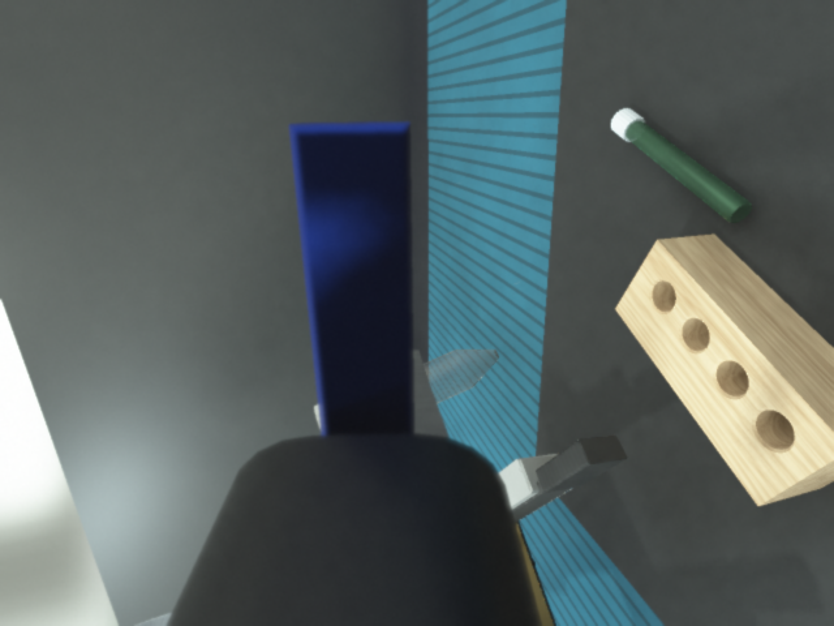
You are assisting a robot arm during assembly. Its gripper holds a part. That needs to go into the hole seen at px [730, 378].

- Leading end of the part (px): (496, 353)
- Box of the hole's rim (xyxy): [714, 360, 746, 397]
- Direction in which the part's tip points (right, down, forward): [0.91, -0.39, 0.13]
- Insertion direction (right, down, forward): [0.96, -0.12, 0.26]
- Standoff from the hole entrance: 82.9 mm
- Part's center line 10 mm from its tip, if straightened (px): (459, 359)
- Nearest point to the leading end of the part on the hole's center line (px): (490, 425)
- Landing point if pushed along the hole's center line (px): (750, 314)

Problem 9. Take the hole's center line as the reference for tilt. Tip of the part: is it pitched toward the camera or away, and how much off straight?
Toward, 10°

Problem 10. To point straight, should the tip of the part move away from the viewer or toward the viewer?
away

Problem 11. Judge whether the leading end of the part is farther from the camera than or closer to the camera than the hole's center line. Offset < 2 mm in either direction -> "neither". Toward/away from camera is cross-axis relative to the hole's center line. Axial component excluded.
Closer

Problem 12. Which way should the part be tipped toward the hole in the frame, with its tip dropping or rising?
dropping

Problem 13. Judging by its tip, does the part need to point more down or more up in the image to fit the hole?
down
